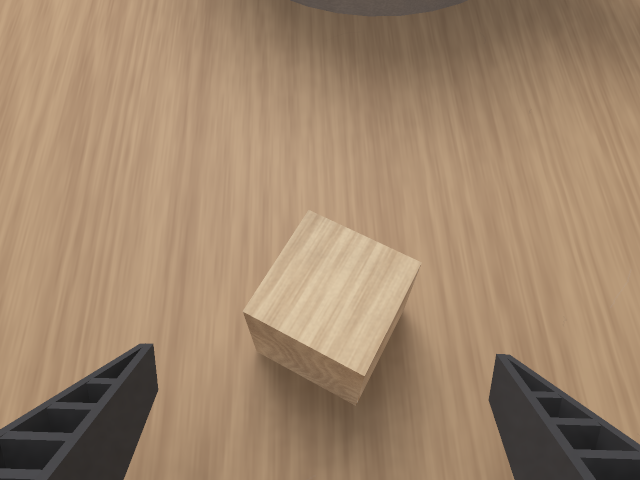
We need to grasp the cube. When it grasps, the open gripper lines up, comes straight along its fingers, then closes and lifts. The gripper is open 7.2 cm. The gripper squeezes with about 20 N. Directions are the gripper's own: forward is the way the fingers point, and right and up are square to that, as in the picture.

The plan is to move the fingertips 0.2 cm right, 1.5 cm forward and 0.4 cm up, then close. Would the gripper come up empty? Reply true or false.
false
